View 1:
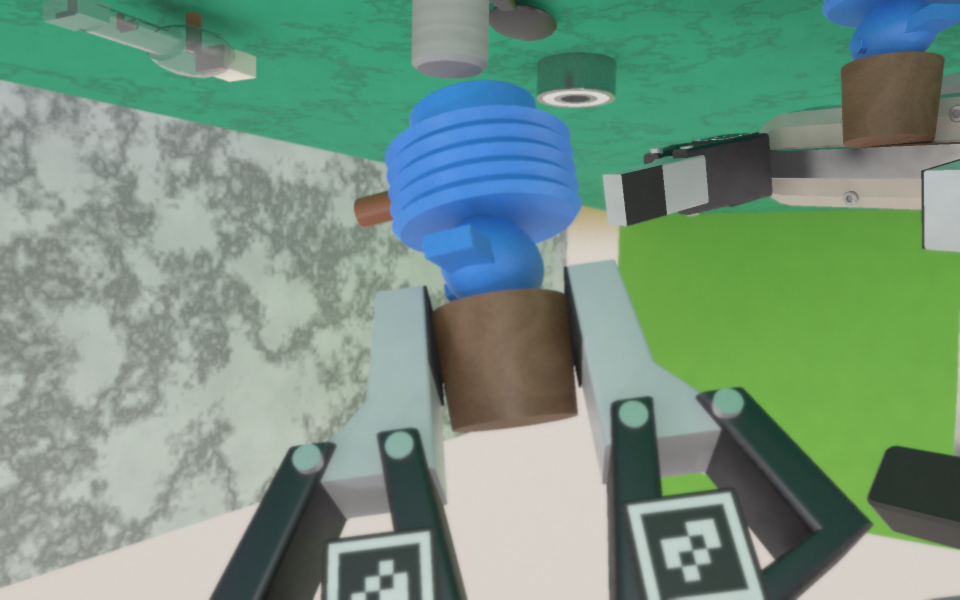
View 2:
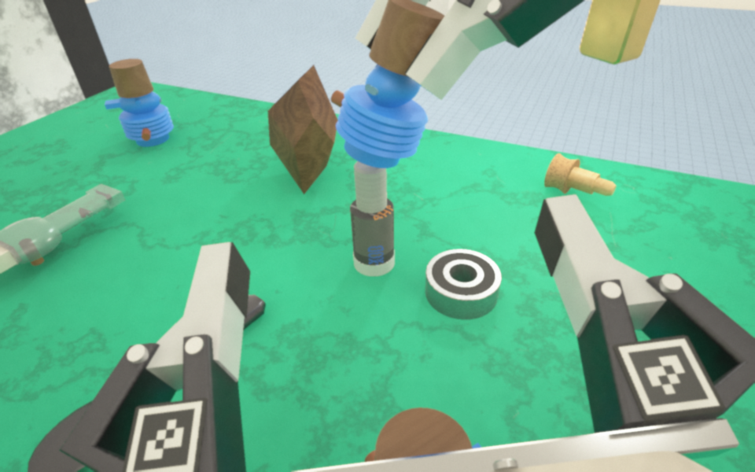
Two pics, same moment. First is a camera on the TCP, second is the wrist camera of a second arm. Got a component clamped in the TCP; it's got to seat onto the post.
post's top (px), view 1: (449, 70)
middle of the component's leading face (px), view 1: (472, 113)
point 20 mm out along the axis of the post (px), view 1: (447, 166)
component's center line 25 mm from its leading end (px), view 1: (487, 224)
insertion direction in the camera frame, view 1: [0.02, -1.00, -0.04]
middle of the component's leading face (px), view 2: (371, 153)
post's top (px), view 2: (369, 163)
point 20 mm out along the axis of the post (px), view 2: (368, 126)
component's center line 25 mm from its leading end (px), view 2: (387, 103)
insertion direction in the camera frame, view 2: [0.03, 0.79, 0.62]
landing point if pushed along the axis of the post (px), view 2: (372, 169)
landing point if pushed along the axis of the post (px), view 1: (473, 73)
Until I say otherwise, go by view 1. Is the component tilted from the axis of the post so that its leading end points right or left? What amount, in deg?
8° left
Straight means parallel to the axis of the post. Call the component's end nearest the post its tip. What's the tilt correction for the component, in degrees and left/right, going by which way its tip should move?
8° right
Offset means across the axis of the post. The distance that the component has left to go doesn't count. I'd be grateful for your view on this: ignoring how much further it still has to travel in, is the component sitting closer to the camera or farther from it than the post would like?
farther
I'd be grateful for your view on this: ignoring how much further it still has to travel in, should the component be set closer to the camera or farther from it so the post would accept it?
closer
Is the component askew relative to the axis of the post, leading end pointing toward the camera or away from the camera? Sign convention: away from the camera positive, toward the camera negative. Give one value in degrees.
17
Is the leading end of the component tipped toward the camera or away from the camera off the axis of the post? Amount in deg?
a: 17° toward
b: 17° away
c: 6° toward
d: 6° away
b
